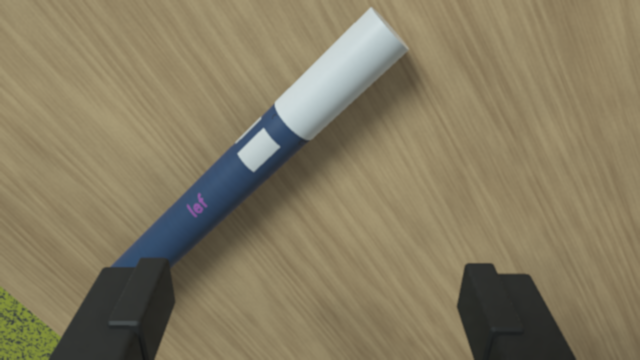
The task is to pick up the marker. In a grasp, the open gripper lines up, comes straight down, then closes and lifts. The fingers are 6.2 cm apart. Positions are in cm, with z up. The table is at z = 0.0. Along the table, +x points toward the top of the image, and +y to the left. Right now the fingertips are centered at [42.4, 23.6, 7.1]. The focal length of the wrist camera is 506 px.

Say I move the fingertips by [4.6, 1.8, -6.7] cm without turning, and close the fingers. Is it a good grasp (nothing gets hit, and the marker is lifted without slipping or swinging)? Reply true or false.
false

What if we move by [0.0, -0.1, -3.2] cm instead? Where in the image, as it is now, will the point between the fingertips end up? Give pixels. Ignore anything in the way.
[320, 204]
